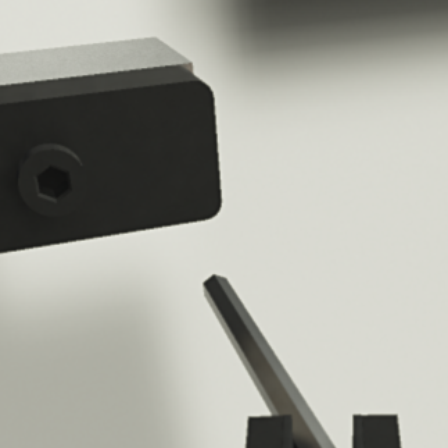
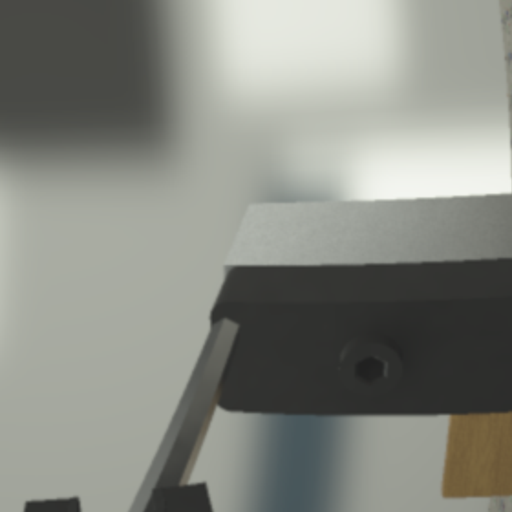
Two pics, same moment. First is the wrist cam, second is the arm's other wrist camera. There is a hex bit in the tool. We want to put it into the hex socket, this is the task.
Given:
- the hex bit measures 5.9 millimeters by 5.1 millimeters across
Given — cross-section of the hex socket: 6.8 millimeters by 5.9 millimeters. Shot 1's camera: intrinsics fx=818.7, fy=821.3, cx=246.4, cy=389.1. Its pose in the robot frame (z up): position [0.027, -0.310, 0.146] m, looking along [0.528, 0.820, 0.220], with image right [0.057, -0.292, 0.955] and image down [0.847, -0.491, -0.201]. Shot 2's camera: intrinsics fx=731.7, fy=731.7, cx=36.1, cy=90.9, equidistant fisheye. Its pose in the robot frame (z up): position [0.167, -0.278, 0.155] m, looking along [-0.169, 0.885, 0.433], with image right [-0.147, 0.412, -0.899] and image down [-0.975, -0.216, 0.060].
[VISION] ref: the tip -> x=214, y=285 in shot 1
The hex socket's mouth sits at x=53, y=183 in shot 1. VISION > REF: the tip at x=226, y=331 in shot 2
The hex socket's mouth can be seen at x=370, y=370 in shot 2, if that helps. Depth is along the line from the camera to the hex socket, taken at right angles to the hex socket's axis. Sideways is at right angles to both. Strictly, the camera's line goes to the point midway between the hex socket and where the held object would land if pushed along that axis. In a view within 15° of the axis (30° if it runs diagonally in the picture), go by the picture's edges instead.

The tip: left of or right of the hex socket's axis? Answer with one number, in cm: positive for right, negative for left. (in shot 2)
-3.02
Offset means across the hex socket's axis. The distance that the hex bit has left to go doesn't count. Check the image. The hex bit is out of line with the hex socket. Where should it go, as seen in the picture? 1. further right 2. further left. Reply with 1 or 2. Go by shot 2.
1
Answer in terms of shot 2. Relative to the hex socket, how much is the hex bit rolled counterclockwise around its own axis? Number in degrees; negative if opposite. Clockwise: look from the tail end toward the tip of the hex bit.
2
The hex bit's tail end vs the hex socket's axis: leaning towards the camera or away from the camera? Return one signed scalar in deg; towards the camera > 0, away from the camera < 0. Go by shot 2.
1
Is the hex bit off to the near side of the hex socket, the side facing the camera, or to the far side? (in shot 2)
near
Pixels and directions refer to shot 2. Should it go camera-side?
No.
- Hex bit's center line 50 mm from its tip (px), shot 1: x=295, y=419
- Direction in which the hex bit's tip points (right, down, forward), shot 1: [-0.28, -0.51, 0.81]
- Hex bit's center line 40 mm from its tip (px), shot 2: x=172, y=465
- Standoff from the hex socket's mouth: 1.78 cm
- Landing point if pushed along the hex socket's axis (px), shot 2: x=242, y=287
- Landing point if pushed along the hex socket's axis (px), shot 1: x=193, y=254
